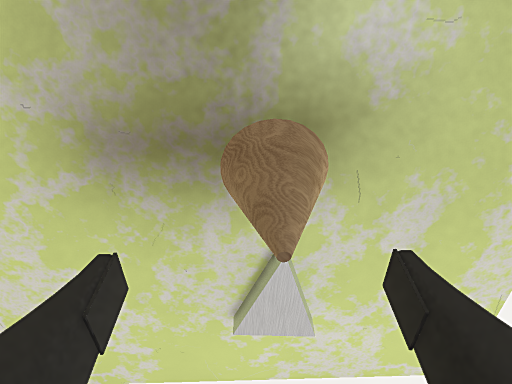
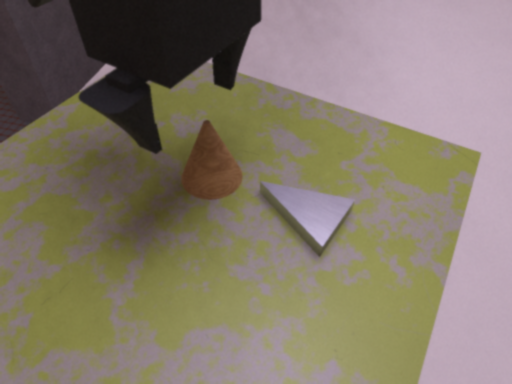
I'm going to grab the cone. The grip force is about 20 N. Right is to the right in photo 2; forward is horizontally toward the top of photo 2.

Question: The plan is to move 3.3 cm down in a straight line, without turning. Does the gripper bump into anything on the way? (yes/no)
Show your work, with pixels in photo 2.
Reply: Path of the gripper's tip: (190, 114) to (195, 149)
Height above the table: 6.7 cm to 3.4 cm
Nothing is in the way.
Answer: no
